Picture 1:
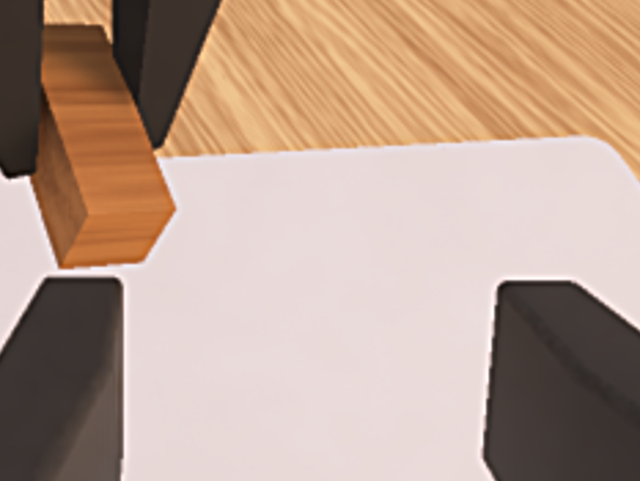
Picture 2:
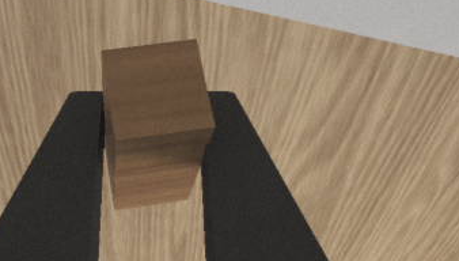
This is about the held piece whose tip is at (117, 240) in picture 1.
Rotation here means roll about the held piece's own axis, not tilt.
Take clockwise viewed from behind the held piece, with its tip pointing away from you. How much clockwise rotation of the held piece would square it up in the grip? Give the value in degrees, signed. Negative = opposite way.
10

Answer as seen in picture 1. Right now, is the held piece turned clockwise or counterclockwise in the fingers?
Clockwise

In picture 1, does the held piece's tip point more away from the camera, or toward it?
Toward

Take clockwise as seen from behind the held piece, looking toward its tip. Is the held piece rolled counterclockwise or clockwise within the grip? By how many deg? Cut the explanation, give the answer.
Counterclockwise, 10 deg

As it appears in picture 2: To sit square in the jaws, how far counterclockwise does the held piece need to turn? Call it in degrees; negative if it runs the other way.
-10
